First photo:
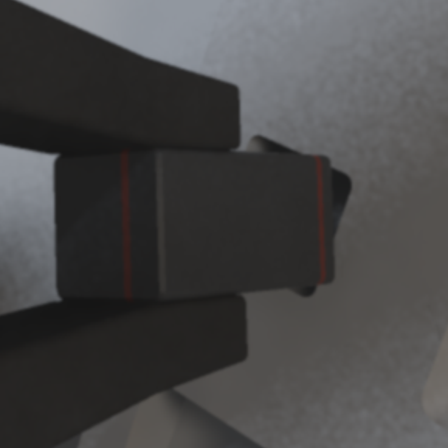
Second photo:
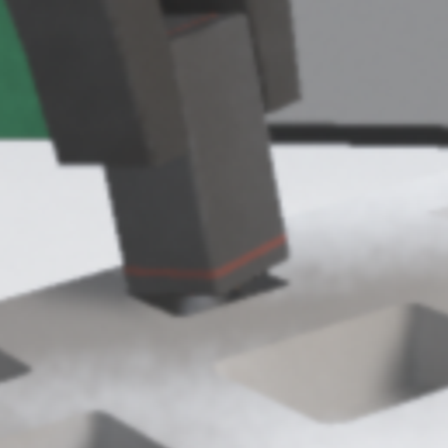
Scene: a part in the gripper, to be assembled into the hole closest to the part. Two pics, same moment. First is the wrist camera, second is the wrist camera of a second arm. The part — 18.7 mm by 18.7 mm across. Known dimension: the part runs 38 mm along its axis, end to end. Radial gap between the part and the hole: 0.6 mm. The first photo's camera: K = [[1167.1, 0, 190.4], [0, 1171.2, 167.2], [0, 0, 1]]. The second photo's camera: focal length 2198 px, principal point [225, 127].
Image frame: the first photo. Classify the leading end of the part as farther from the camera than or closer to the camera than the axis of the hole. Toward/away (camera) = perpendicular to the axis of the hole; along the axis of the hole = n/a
Closer
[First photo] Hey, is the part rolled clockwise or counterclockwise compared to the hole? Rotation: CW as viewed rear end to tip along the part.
Counterclockwise
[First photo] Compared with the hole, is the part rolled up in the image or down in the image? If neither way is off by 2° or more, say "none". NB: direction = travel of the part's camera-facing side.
Up
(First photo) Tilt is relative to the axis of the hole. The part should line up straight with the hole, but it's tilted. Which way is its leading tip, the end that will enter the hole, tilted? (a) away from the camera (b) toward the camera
b
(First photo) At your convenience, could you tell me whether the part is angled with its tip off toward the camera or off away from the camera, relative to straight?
Toward
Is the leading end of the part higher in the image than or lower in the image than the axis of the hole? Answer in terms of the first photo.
Lower
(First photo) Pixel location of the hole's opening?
[281, 214]
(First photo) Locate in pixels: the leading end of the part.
[282, 220]
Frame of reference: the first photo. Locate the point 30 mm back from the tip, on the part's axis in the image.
[149, 224]
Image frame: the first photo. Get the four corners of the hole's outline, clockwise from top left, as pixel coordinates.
[252, 131], [355, 177], [311, 301], [212, 248]
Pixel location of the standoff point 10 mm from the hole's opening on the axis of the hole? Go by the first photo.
[243, 214]
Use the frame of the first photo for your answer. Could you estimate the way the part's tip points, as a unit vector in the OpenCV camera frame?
[0.63, 0.02, 0.77]
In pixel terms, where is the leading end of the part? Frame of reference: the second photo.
[209, 275]
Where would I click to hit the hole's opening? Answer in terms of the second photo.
[206, 288]
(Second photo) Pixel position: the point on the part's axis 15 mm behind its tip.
[191, 180]
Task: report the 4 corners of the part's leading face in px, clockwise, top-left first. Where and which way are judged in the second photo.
[128, 292], [200, 254], [290, 258], [219, 297]
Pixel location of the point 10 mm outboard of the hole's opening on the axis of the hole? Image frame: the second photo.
[197, 225]
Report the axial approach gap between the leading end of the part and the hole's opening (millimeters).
2 mm
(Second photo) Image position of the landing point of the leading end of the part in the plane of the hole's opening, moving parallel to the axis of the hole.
[211, 290]
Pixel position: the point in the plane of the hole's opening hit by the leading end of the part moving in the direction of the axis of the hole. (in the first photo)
[290, 220]
